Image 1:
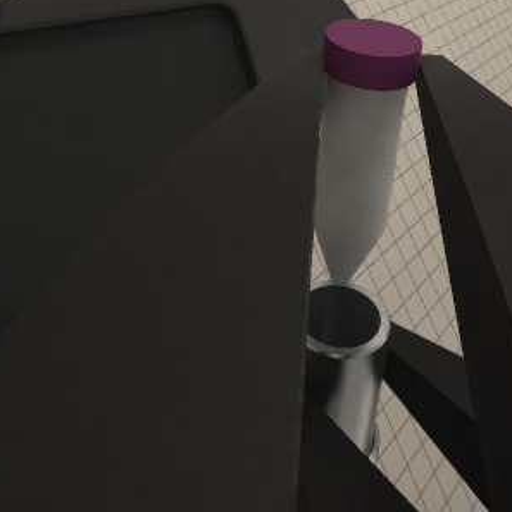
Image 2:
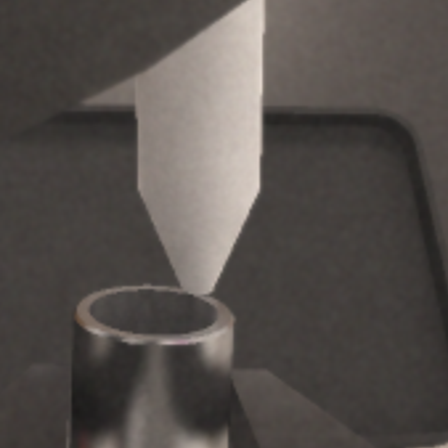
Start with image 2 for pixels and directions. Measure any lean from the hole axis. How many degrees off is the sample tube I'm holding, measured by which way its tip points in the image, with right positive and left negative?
2°

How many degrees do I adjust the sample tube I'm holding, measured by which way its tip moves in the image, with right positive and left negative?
-2°

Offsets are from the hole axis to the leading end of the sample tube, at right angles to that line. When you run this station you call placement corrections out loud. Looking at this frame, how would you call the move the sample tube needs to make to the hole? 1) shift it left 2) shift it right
1

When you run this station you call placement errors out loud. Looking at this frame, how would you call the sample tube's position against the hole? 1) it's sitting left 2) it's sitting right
2

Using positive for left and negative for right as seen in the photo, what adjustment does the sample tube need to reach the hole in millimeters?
+5 mm

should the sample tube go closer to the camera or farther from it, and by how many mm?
closer to the camera, 8 mm

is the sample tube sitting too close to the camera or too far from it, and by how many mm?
too far from the camera, 8 mm

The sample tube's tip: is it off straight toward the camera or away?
Away, by 2°.
